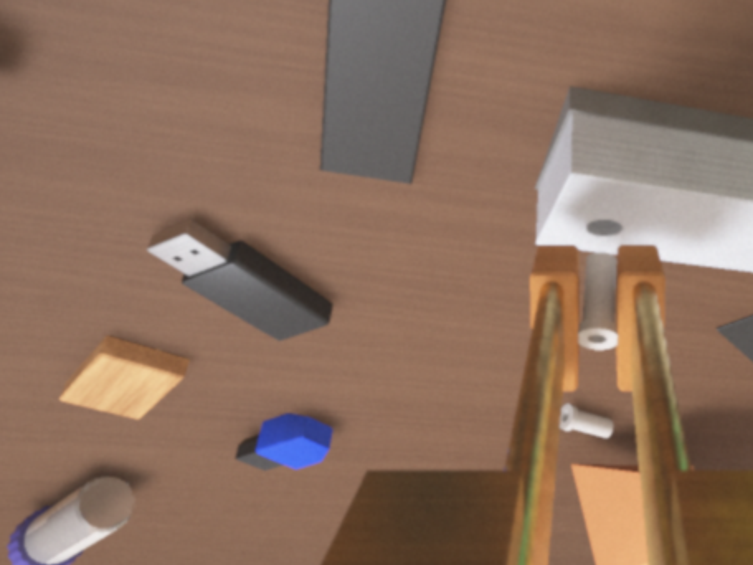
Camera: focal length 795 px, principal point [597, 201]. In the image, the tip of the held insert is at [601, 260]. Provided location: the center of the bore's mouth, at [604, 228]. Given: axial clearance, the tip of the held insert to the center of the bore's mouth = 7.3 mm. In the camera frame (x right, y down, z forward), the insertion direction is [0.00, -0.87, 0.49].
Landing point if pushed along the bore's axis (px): [601, 227]
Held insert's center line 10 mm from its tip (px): [599, 303]
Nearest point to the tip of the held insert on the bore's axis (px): [604, 260]

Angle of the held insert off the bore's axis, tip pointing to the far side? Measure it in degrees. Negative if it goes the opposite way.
7.4
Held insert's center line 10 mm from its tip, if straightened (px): [601, 306]
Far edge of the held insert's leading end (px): [601, 268]
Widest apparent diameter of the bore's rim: 36 px
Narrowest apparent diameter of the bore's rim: 17 px
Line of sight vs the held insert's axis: 57.2°
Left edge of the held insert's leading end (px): [586, 259]

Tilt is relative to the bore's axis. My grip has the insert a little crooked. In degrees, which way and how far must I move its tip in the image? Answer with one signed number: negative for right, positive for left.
2.4°

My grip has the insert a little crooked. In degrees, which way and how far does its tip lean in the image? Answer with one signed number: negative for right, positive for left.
-2.4°
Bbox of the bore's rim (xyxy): [586, 220, 622, 236]
